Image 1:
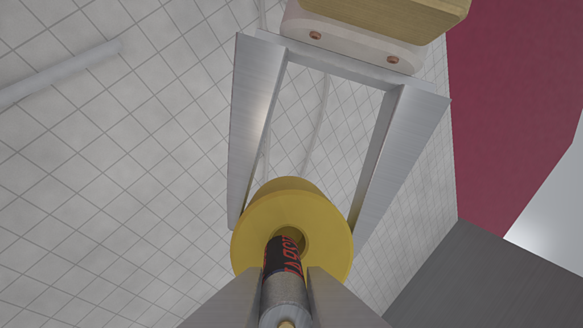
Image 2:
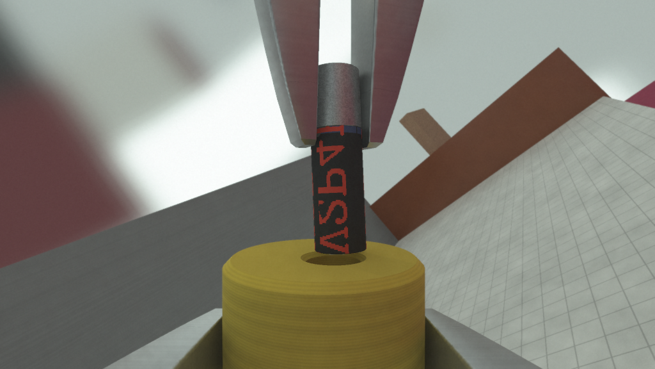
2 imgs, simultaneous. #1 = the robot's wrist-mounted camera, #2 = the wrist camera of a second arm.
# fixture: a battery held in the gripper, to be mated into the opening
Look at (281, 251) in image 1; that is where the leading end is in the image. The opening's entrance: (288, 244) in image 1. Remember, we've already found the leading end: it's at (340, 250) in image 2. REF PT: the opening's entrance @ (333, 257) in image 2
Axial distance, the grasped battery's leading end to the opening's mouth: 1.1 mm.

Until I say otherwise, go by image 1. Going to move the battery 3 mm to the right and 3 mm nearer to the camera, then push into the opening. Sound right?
No. Swing the battery's back end 3° nearer to the camera, pivoting on its leading end. Then make that move, and push it straight in.
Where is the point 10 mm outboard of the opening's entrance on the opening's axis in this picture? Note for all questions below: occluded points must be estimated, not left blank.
(289, 252)
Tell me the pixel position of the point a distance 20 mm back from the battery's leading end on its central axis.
(282, 273)
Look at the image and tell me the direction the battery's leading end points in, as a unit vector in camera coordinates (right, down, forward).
[-0.05, -0.09, 0.99]
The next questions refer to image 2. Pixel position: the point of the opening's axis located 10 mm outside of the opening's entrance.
(333, 219)
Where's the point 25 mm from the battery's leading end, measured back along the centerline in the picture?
(337, 160)
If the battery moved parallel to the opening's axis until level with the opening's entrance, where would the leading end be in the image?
(340, 254)
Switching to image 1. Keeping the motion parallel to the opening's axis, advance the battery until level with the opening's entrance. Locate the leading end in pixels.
(281, 250)
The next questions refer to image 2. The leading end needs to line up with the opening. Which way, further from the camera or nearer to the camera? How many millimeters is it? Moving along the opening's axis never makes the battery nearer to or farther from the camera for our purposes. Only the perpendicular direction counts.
nearer, 4 mm
